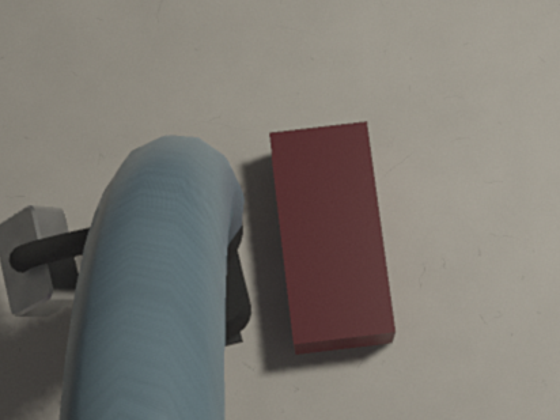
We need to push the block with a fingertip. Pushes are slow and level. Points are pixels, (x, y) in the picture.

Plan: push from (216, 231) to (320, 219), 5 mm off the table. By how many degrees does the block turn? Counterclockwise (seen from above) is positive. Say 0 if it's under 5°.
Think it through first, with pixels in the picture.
In the picture, it goes mostly right.
The center of mass is at (331, 238). Projected to the push's height, it's at (331, 244).
The push's line passes above the center of mass.
Pushing right, above the center of mass, turns it clockwise.
Answer: -19
